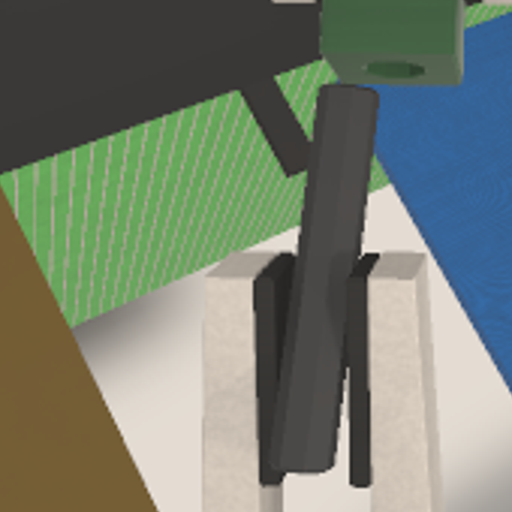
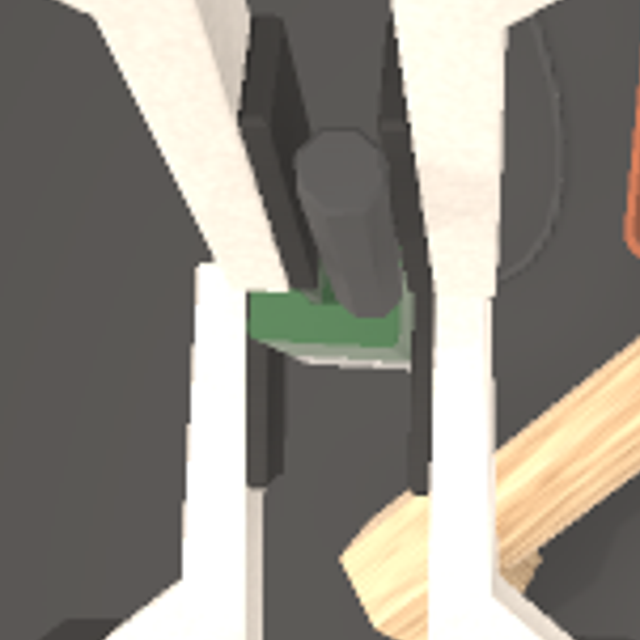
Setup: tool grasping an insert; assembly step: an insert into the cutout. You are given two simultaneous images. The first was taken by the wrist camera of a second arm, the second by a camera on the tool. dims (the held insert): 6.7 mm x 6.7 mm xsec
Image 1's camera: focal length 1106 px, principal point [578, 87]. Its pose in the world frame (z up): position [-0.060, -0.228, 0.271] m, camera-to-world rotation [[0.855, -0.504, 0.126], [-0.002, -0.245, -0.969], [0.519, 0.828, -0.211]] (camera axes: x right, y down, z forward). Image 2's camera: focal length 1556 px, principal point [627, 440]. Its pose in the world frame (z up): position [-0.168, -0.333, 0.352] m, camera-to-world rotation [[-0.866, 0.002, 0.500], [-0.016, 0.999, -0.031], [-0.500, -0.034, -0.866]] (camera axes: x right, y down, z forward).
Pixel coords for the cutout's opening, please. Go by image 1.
[394, 70]

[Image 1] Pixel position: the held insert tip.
[349, 87]

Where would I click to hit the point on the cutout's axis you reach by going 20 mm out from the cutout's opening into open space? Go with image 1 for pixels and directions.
[386, 237]

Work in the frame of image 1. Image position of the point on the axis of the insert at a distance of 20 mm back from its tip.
[328, 259]

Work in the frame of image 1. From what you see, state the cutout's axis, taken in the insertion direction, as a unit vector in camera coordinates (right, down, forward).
[0.00, -0.97, 0.25]

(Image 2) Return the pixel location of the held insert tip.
[369, 286]

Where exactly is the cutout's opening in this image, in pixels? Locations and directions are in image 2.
[327, 268]

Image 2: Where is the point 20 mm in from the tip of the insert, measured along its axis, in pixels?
[358, 240]

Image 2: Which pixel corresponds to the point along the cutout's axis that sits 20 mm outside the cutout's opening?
[290, 237]

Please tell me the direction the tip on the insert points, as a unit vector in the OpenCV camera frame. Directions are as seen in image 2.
[-0.11, 0.10, 0.99]

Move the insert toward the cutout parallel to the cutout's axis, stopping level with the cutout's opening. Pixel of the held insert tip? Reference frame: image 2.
[373, 289]

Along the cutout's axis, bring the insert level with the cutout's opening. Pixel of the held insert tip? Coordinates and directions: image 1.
[351, 65]

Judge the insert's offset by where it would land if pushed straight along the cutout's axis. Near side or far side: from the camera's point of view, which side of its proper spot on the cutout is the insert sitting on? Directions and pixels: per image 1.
Near side

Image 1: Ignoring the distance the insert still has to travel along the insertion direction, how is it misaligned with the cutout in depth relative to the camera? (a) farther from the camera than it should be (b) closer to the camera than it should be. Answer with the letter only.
b

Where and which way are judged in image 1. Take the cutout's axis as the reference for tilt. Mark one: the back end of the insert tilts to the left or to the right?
left

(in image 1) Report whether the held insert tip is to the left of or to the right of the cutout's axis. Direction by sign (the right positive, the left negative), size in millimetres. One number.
-5

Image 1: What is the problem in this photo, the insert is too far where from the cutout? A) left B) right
A

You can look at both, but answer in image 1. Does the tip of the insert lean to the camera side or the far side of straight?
It leans to the camera side, by 5°.

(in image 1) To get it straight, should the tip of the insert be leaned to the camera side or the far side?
Lean it 5° to the far side.
